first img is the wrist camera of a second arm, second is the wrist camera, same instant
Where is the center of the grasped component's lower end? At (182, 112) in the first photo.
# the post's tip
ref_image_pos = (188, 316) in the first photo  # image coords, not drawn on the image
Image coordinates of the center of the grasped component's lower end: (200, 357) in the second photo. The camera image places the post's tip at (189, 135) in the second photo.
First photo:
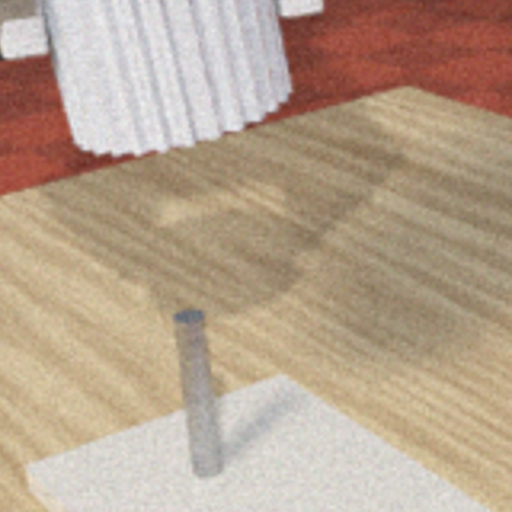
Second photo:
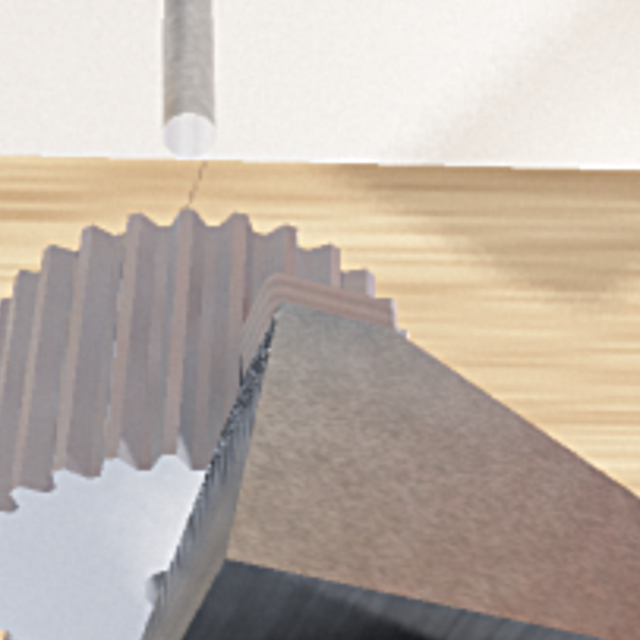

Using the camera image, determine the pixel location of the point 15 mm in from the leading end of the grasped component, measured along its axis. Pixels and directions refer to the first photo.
(159, 19)

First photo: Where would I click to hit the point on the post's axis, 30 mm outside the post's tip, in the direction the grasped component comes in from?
(168, 146)

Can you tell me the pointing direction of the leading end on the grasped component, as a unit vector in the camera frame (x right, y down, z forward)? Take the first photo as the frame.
[0.21, 0.85, 0.48]

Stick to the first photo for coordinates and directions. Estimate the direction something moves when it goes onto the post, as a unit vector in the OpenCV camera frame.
[0.09, 0.87, 0.48]

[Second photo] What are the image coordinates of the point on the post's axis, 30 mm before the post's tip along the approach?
(190, 339)

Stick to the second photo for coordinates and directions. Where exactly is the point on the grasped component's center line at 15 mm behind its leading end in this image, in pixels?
(191, 500)

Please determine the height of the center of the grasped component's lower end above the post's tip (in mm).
35.1 mm

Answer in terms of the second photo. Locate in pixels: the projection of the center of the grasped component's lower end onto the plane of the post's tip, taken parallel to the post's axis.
(197, 113)

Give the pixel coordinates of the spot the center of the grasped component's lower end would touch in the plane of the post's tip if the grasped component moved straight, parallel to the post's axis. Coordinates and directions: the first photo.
(205, 313)

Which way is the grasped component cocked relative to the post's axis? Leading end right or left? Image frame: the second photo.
right

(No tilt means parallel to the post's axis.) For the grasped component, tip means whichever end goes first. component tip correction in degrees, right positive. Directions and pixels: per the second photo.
-3.2

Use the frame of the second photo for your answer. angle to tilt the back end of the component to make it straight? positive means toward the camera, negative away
+6.5°

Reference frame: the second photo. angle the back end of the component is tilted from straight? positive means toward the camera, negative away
-6.5°

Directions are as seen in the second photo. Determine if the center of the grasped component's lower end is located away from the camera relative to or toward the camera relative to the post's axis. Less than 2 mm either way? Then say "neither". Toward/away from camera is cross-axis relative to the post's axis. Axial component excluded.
toward

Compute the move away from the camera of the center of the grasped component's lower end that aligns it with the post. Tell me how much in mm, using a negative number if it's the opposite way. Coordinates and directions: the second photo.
2.7

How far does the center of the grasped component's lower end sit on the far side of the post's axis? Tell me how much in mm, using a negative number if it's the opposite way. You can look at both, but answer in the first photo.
0.5
